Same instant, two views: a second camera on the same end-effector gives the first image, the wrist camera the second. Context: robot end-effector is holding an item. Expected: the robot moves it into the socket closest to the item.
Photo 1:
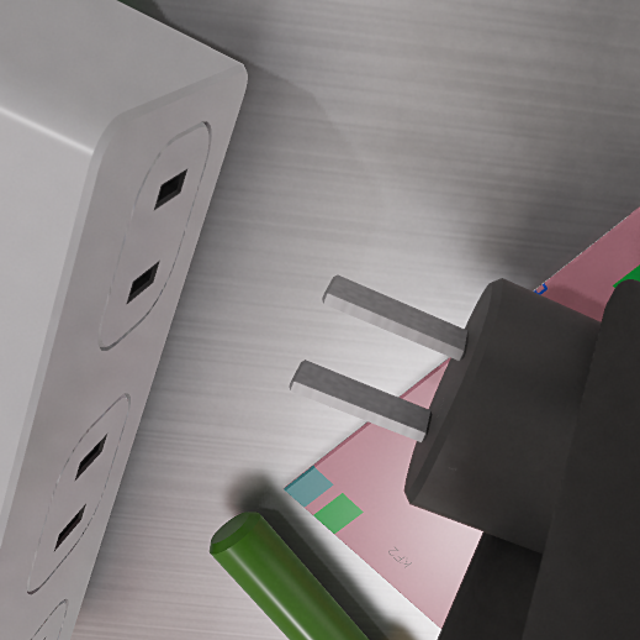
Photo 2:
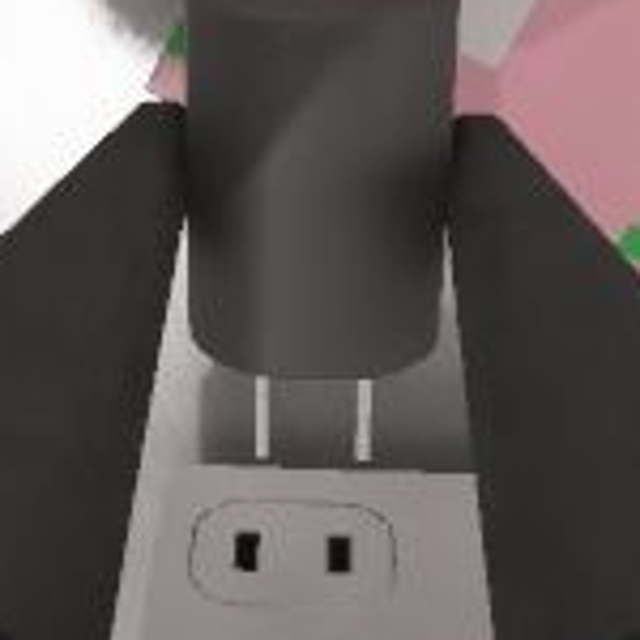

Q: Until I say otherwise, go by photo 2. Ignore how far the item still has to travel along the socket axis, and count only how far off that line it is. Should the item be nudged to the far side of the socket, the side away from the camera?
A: Yes
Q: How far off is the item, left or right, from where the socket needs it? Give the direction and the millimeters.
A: 2 mm right
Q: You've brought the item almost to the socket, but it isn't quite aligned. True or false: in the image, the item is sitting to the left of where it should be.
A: False
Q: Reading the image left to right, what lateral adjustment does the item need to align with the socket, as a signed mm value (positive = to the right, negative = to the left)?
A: -2 mm
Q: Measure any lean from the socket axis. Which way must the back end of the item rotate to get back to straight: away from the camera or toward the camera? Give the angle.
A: Toward the camera, 2.7°
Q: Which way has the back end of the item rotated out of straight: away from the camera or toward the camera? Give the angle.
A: Away from the camera, 2.7°
